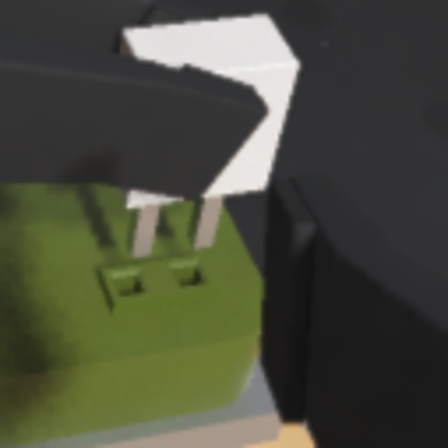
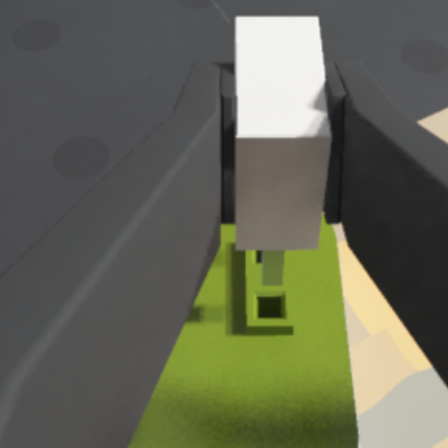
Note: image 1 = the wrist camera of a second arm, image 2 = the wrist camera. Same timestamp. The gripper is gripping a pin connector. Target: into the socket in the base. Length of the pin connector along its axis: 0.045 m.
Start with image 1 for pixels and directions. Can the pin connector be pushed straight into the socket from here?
Yes. It's lined up and straight, so guide it straight in.
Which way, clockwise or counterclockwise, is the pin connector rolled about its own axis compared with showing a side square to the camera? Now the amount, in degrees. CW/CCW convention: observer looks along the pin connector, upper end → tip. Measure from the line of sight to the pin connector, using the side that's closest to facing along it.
Counterclockwise, 28°
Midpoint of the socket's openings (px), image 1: (159, 278)
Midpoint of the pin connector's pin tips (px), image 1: (168, 245)
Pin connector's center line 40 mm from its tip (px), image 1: (204, 73)
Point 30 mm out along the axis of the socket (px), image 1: (184, 160)
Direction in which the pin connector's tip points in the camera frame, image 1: [-0.08, 0.70, 0.71]
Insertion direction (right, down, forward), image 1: [-0.08, 0.70, 0.71]
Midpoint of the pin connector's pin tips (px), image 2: (270, 248)
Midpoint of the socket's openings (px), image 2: (268, 277)
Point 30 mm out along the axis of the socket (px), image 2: (273, 179)
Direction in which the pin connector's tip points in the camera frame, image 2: [0.00, 0.70, 0.71]
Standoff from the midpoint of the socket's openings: 9 mm
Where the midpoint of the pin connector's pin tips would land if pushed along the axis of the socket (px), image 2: (269, 275)
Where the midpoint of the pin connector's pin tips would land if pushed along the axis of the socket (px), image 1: (161, 278)
